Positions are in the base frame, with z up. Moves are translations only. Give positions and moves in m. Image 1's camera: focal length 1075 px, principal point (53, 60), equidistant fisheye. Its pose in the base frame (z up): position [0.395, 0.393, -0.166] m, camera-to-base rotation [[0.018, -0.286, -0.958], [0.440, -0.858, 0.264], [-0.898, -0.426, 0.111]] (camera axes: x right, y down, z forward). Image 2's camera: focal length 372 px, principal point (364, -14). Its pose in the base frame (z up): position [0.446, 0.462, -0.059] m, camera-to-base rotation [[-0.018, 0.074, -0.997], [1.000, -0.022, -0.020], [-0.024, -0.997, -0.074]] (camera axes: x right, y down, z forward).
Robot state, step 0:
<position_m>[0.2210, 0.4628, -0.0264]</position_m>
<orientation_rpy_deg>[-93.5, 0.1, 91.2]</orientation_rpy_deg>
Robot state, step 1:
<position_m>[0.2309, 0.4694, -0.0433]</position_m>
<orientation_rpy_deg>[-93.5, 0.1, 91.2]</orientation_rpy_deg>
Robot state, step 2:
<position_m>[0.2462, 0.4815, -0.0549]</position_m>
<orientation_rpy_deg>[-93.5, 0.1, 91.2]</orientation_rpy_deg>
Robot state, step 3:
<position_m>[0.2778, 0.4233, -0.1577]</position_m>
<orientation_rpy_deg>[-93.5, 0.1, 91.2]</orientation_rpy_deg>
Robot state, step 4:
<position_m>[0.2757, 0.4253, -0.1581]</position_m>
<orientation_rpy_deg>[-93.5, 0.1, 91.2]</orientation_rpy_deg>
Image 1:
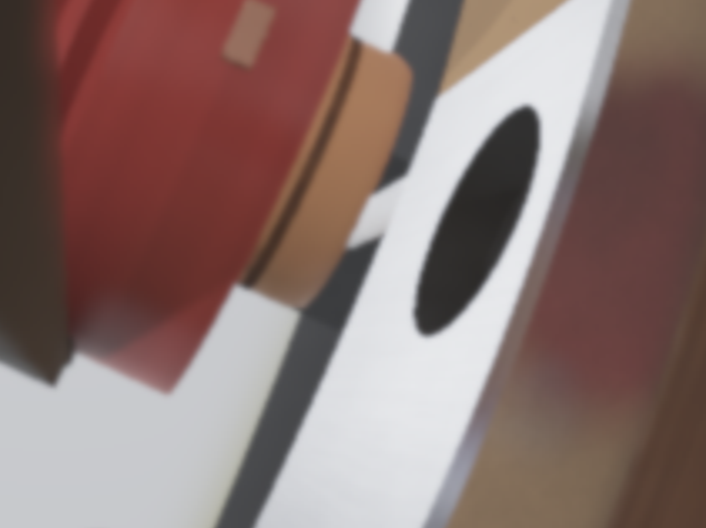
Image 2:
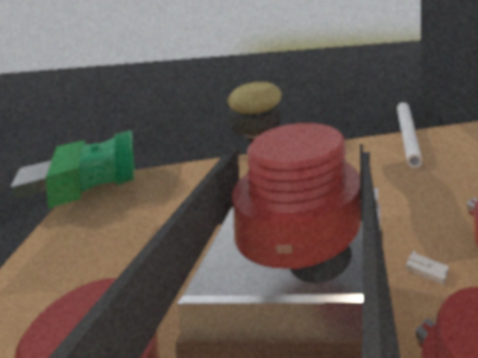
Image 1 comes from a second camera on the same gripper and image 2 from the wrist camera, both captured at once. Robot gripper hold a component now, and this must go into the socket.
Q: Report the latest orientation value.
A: [-93.5, 0.1, 91.2]
